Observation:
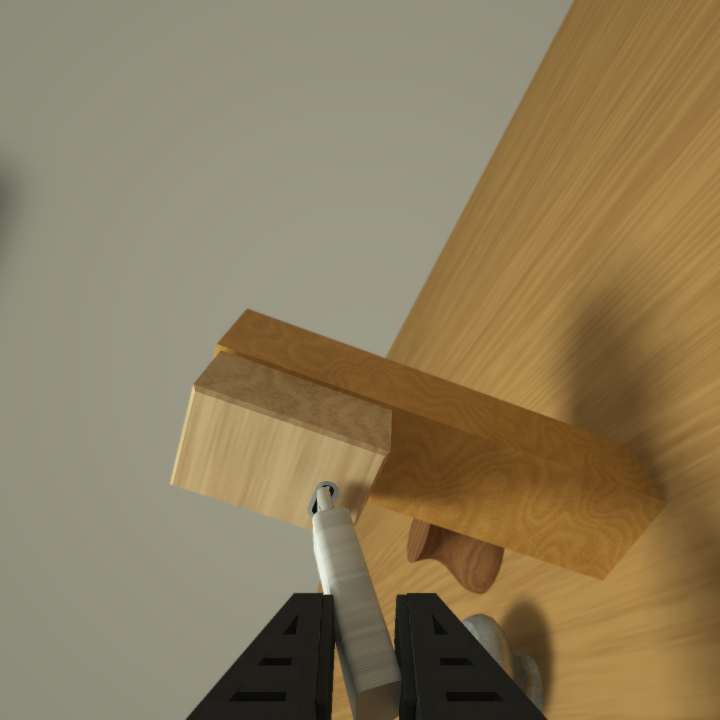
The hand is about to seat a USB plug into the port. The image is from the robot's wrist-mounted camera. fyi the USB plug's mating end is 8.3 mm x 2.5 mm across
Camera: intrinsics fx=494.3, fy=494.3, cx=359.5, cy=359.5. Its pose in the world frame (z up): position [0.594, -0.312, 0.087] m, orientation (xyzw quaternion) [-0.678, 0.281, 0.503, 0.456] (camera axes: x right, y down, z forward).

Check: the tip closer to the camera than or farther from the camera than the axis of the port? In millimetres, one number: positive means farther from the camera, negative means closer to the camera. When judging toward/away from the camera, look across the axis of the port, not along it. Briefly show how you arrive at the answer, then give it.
Tip at (323, 500), port at (322, 500)
Gap along the axis ≈ 2.0 mm
Pushed straight in, it lands at (324, 494)
Its miss has a component of 6.5 px closer to the camera
Scale that way ≈ 3.79 px/mm
Offset = 6.5 / 3.79 = 1.7 mm
So: -1.7
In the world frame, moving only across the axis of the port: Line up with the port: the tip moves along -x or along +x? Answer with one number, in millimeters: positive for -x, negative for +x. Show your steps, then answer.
Move right ≈ -0.1 mm, along [0.15, 0.00, -0.99]
Move farther from the camera ≈ 1.7 mm, along [-0.99, 0.00, -0.15]
x: -0.1 × 0.15 + 1.7 × -0.99 = -1.7 mm
So: 1.7
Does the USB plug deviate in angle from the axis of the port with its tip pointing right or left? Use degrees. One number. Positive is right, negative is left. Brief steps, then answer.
Tip at (323, 500)
30 mm back along its center line: (364, 650)
If it were straight, that would be at (293, 641)
The difference has a component of 72.1 px right
At about 6.73 px/mm, that's 72.1 / 6.73 = 10.7 mm
Its back end leans asin(10.7 / 30) = 21° that way, so its tip points left
So: -21
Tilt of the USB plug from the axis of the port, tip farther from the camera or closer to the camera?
Closer
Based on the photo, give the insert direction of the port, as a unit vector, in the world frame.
[0.00, 1.00, 0.00]
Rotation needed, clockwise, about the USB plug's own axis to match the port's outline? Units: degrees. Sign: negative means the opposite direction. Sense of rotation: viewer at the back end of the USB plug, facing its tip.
20
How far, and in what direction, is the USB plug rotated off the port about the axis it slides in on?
20 degrees counterclockwise
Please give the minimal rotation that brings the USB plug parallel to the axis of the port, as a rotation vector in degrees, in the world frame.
[-21, 0, 0]
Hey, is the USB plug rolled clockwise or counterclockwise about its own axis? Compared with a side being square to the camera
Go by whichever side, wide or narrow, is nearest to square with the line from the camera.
Clockwise
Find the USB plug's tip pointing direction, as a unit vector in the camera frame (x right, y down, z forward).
[-0.27, -0.52, 0.81]
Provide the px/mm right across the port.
4.9
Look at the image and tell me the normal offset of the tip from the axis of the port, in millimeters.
1.7
